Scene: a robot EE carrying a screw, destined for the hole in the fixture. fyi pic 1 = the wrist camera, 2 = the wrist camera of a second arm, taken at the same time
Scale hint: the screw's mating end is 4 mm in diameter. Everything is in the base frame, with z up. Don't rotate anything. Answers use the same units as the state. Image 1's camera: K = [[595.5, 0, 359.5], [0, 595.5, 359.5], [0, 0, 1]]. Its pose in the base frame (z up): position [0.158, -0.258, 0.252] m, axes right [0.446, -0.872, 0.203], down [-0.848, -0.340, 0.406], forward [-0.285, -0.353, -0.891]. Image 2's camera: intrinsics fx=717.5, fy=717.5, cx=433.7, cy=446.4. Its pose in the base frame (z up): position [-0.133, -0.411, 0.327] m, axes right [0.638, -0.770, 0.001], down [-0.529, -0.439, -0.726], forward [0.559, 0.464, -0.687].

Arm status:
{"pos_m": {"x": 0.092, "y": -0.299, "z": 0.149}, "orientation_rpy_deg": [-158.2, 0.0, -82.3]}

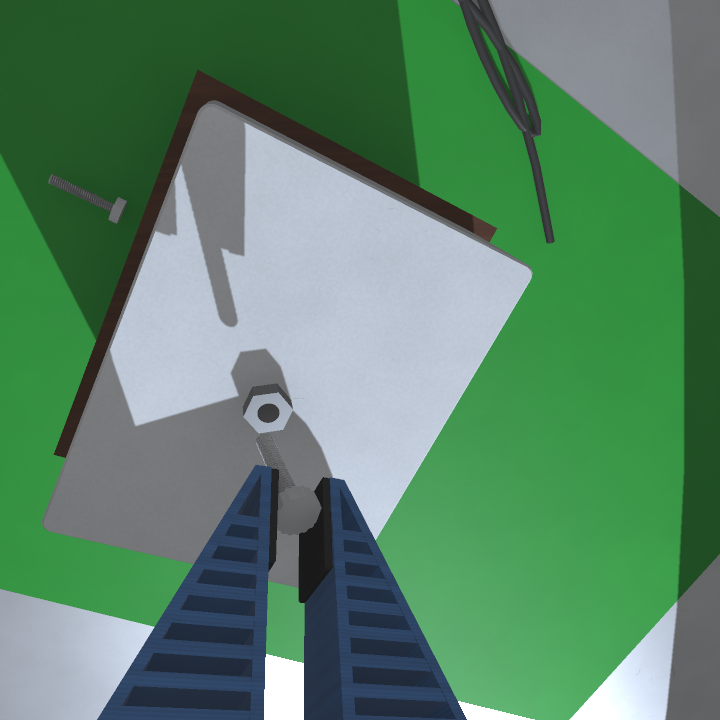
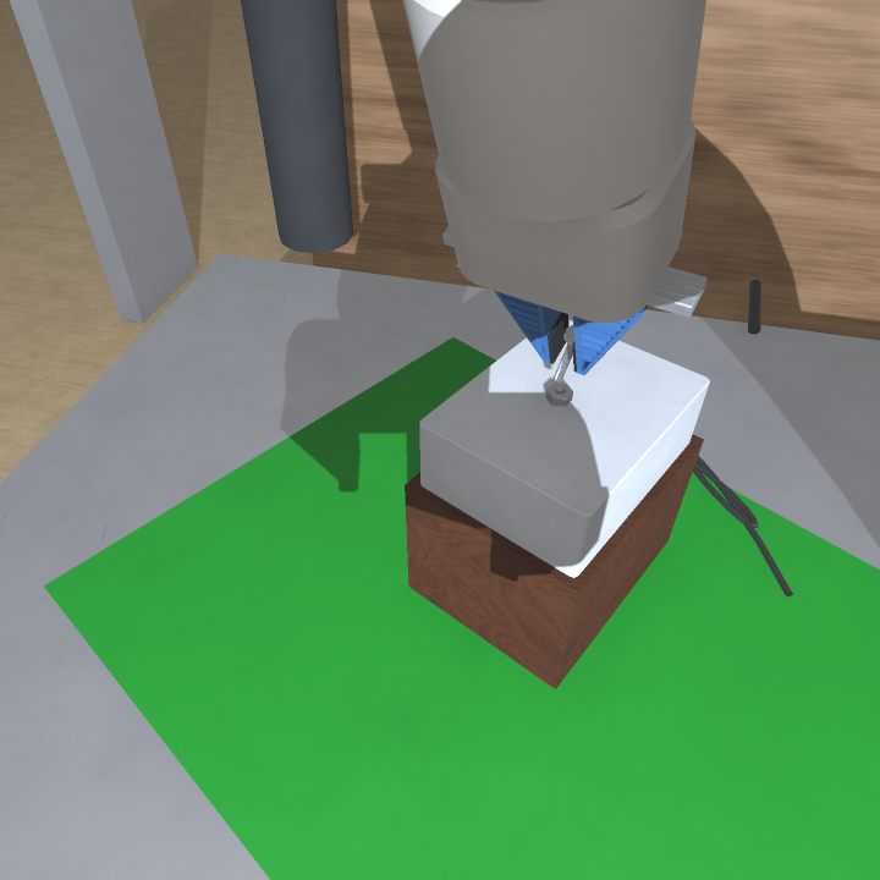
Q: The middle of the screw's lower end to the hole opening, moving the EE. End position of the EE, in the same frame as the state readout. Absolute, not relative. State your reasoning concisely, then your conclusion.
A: Now at {"x": 0.092, "y": -0.299, "z": 0.149}
Move by {"x": 0.003, "y": 0.000, "z": -0.008}
x: 0.092 + 0.003 = 0.095
y: -0.299 + 0.000 = -0.299
z: 0.149 - 0.008 = 0.141
So: {"x": 0.095, "y": -0.299, "z": 0.141}
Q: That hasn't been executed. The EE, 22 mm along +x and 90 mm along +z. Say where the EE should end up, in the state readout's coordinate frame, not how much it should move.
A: {"x": 0.114, "y": -0.299, "z": 0.239}
